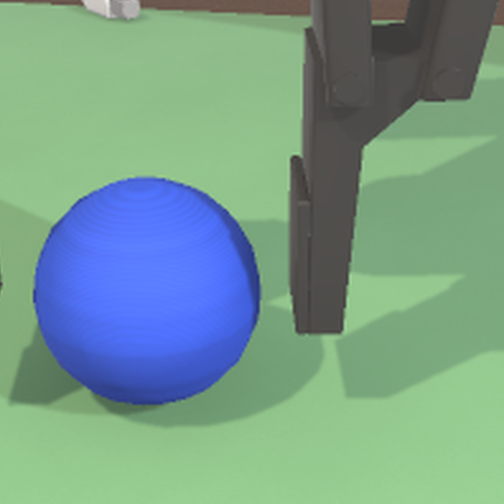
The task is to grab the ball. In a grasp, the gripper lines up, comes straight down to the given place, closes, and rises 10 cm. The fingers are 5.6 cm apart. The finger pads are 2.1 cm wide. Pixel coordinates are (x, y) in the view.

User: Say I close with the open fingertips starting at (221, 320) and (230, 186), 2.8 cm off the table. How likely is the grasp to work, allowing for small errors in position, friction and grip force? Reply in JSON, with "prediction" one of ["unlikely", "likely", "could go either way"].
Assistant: {"prediction": "could go either way"}
